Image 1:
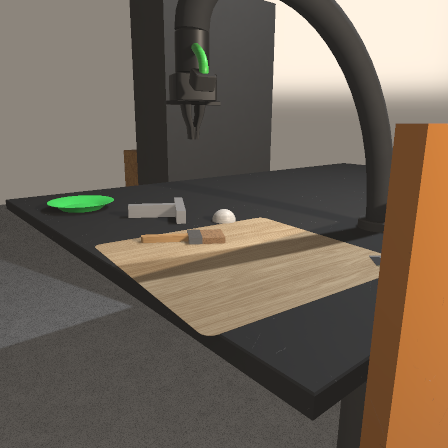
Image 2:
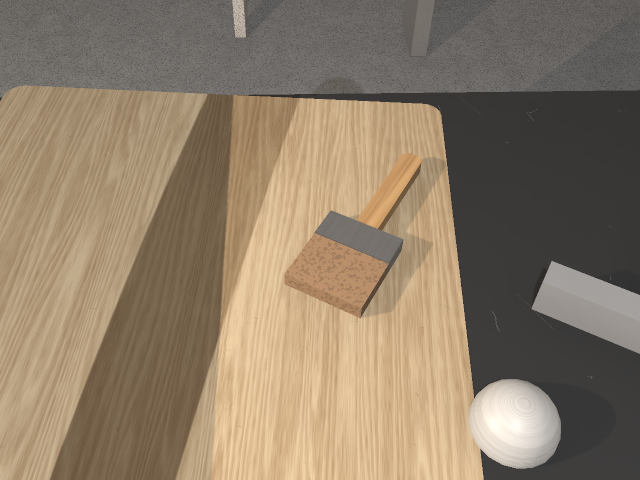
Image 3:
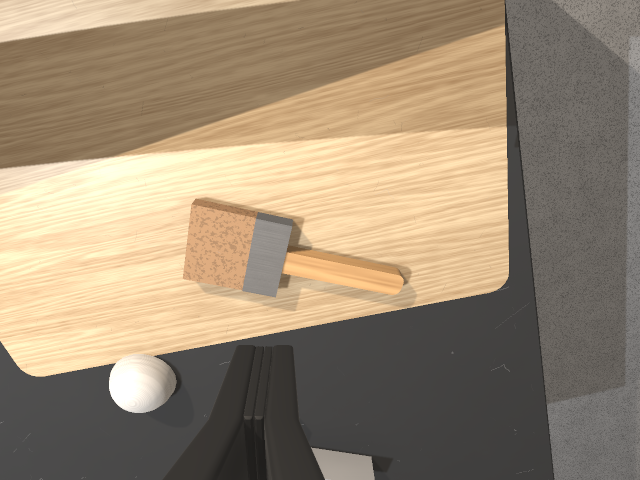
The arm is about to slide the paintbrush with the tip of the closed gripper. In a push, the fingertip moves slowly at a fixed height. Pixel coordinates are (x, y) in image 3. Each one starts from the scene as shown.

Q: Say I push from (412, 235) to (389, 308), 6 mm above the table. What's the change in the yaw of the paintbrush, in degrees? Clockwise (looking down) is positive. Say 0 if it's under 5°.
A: 21

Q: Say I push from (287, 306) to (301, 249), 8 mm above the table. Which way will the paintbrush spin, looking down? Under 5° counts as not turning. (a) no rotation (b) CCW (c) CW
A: b

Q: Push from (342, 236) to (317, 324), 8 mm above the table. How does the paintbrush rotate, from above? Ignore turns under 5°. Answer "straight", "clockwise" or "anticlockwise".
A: clockwise

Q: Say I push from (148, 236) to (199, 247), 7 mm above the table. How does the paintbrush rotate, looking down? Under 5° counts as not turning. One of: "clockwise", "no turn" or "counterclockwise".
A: no turn

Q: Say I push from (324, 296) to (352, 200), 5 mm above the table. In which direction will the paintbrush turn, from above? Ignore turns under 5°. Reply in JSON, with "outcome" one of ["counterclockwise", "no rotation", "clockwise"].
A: {"outcome": "counterclockwise"}

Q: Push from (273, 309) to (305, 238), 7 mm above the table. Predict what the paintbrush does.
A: It slides, and turns counterclockwise by about 40° (seen from above).

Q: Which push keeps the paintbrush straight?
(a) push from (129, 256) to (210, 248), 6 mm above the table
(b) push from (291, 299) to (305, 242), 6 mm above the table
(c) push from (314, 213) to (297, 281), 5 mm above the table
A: (a)

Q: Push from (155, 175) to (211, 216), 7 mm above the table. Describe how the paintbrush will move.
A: It slides along with almost no turn.

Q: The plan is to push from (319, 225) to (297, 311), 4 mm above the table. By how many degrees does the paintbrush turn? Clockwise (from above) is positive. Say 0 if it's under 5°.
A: 46

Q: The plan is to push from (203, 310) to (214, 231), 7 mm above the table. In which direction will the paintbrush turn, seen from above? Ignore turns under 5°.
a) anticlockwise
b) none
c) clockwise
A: c

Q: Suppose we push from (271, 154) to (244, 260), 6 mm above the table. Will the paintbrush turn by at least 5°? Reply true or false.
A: true

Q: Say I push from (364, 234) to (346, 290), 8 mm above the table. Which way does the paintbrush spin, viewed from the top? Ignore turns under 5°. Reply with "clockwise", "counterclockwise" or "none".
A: clockwise
